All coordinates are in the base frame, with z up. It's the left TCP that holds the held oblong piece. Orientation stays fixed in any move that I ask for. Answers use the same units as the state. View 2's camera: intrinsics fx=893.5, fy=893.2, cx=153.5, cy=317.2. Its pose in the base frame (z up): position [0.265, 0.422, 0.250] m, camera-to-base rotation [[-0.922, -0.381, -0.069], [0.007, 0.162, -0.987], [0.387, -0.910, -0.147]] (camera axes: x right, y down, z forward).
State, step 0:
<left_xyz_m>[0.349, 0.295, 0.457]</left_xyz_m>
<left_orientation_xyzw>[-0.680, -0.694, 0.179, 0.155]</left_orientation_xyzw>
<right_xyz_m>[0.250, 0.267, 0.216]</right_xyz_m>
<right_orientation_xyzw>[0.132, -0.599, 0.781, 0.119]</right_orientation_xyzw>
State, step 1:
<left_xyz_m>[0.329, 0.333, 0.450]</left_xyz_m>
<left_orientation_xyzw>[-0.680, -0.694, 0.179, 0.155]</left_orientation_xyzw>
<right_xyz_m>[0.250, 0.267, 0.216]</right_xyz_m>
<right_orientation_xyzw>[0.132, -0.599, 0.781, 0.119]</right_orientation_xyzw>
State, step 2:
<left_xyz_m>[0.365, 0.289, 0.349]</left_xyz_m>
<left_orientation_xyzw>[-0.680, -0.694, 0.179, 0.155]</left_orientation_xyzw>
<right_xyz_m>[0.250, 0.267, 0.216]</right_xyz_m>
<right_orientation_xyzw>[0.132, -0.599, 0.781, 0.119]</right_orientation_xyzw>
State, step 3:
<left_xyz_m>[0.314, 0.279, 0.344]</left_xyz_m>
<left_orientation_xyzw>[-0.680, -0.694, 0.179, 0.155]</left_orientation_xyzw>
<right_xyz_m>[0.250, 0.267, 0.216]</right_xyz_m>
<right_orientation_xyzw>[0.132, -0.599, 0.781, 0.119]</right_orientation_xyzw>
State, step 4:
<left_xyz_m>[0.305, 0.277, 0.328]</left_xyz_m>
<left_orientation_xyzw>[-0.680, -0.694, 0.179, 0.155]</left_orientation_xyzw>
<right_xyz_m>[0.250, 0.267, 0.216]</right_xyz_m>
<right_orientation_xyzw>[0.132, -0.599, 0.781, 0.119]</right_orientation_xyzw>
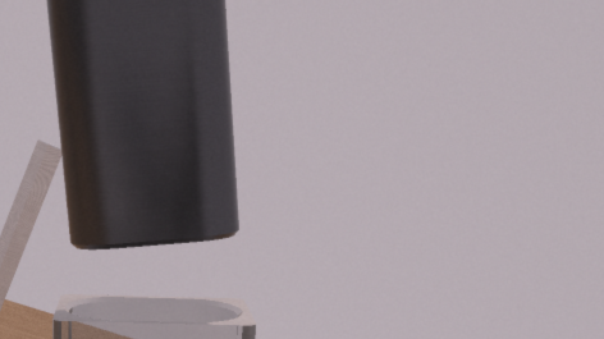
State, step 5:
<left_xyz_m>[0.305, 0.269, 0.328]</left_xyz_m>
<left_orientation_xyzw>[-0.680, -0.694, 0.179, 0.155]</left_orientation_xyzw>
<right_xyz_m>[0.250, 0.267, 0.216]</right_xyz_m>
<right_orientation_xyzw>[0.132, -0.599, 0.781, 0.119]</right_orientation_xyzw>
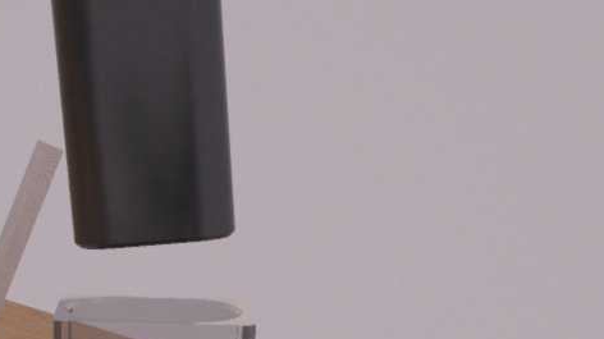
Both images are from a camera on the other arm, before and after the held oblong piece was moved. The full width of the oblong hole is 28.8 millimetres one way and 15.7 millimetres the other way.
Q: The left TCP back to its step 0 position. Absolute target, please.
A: [0.349, 0.295, 0.457]

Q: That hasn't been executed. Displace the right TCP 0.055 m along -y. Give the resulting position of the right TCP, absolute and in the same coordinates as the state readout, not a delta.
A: [0.250, 0.212, 0.216]
